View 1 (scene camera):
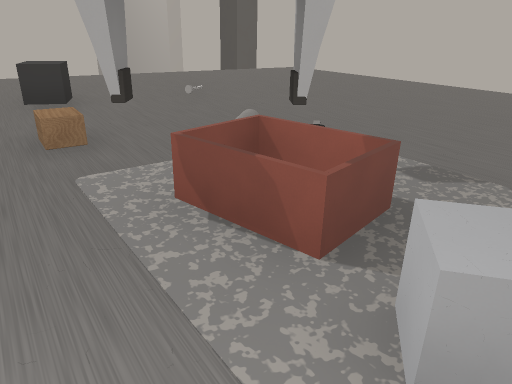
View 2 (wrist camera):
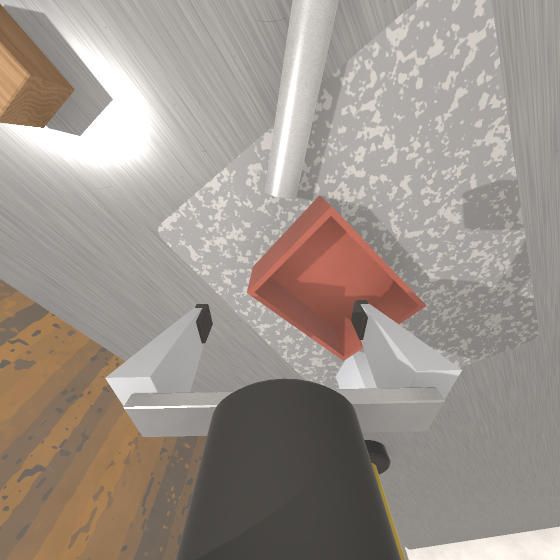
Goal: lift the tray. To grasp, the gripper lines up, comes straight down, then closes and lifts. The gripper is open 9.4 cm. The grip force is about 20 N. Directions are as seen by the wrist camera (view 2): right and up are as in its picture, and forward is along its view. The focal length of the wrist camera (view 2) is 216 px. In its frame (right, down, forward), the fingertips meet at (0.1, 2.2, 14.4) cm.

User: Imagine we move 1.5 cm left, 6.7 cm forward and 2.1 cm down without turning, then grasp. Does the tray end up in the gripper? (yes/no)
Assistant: no

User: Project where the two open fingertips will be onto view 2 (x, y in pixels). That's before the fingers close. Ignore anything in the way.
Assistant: (218, 324) and (314, 322)

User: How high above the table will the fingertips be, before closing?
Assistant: 1.5 cm
